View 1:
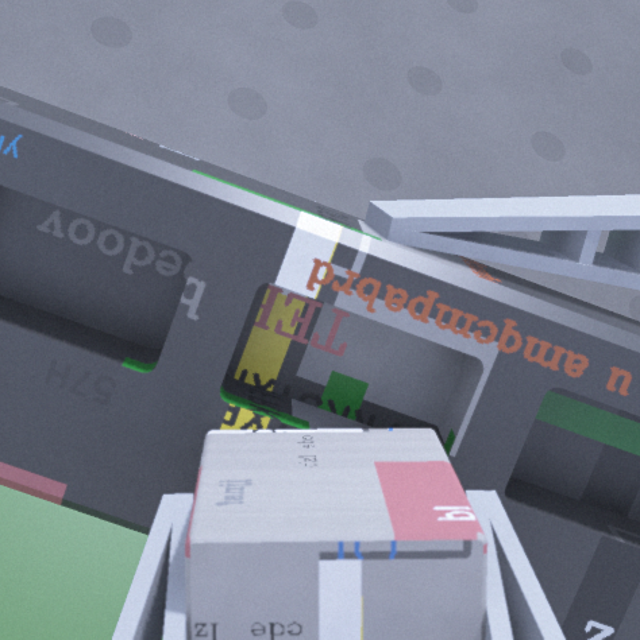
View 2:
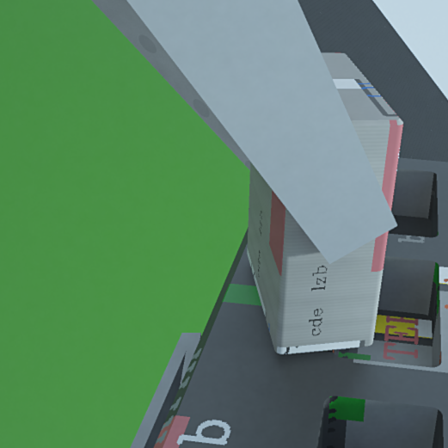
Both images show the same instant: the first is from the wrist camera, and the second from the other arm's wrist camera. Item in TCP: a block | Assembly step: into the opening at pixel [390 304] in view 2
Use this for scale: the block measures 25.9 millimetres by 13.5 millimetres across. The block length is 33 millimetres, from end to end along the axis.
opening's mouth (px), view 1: (351,380)
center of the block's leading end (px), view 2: (304,296)
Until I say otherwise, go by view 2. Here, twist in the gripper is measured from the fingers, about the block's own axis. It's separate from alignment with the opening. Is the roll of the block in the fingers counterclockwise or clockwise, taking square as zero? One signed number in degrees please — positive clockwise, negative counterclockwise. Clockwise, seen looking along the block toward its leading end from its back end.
0
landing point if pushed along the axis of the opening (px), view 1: (320,484)
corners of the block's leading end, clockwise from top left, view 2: (249,254), (326,249), (369,346), (278,354)
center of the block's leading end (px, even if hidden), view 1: (320,486)
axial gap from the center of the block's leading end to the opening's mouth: 0.5 mm
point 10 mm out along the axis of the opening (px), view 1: (357,406)
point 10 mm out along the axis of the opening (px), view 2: (396,246)
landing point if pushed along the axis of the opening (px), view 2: (304,299)
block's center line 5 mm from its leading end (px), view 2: (307,268)
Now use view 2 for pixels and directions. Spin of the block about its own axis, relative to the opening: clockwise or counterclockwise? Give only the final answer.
counterclockwise
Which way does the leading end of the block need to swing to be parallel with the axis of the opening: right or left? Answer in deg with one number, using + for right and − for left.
2
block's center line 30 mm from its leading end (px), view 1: (335,596)
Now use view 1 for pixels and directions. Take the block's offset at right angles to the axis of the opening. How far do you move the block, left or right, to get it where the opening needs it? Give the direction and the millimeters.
5.0 mm right
